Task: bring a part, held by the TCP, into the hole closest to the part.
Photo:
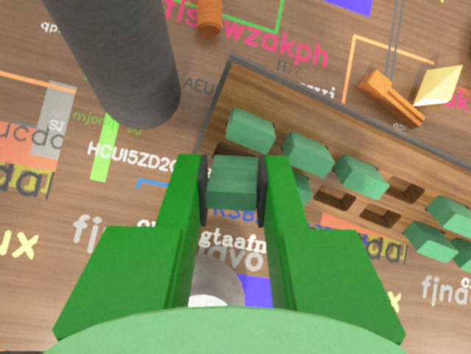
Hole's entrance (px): [234, 158]
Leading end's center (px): [236, 164]
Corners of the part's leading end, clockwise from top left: [214, 154], [258, 157], [256, 173], [215, 171]
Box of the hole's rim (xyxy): [210, 140, 258, 174]
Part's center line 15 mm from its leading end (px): [233, 183]
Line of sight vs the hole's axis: 26°
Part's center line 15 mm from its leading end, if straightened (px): [234, 180]
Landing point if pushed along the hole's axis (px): [236, 155]

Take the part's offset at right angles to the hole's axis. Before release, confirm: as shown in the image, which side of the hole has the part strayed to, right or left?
Right

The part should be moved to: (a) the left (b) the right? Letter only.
a

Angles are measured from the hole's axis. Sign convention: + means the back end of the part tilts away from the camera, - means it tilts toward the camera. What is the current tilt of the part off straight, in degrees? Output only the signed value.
+6

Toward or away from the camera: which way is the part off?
Toward the camera

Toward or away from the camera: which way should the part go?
Away from the camera

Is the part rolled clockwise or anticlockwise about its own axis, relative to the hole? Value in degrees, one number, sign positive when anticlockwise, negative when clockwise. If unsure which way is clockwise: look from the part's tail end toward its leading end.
+22

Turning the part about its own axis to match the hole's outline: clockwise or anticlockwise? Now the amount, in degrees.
Clockwise, 22°

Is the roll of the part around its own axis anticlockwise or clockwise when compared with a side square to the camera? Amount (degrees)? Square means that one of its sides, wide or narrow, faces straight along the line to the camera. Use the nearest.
Anticlockwise, 6°

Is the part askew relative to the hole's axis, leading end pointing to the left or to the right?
Right

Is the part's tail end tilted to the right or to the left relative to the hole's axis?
Left
